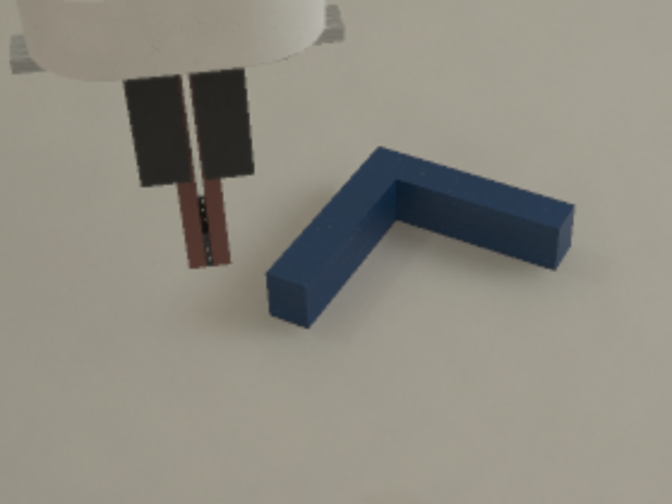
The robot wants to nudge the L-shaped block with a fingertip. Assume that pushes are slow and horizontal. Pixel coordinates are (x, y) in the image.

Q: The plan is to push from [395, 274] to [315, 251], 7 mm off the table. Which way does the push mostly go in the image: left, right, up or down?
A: left

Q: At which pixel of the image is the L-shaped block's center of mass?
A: [407, 223]

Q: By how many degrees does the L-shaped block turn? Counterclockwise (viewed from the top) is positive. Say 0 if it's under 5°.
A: -19
